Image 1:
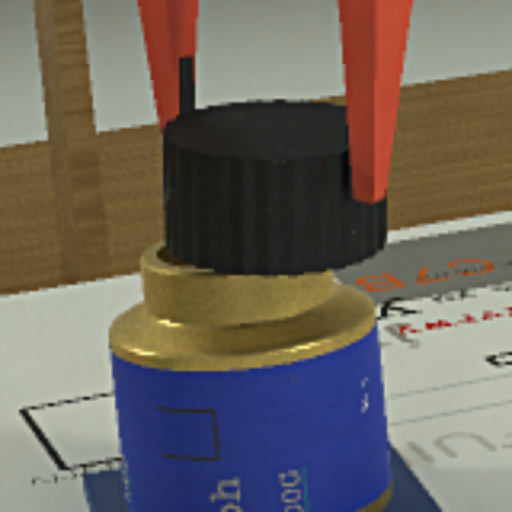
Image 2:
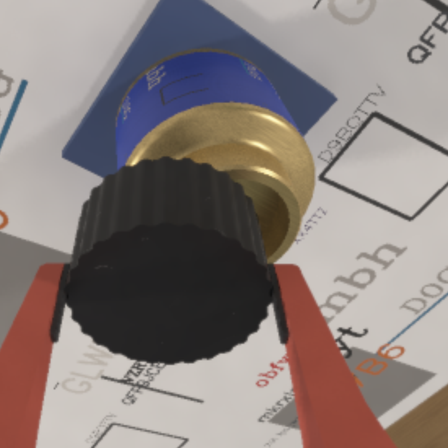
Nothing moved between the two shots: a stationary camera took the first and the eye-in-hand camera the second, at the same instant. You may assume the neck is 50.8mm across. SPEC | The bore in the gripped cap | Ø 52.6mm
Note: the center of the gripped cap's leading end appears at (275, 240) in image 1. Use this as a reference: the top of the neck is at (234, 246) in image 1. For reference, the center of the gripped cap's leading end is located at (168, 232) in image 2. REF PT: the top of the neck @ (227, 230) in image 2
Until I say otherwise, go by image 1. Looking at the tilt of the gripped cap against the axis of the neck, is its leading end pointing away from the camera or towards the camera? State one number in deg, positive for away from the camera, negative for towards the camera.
4
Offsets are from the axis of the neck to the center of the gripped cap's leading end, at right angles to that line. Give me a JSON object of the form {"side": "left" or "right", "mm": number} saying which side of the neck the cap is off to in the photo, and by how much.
{"side": "right", "mm": 11}
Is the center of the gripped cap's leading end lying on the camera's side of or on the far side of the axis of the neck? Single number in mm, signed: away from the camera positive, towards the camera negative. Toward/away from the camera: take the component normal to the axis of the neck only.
-18
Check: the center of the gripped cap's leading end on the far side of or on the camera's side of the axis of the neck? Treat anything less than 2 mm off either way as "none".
Camera's side
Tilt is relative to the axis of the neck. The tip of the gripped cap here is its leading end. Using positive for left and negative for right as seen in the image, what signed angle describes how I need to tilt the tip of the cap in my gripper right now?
-4°
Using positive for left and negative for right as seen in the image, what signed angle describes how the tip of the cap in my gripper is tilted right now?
4°
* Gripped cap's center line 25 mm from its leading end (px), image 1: (274, 146)
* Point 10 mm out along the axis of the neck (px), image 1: (231, 209)
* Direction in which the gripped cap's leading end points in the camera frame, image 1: [0.02, 0.98, 0.19]
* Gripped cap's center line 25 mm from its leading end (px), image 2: (168, 289)
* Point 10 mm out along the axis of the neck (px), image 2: (233, 250)
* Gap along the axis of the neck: 5 mm
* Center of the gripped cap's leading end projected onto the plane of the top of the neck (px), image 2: (166, 222)
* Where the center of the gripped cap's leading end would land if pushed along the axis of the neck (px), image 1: (277, 260)
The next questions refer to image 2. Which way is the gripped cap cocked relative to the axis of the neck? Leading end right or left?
Right
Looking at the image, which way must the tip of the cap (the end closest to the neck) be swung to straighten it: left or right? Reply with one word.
left
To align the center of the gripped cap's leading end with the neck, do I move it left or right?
Right
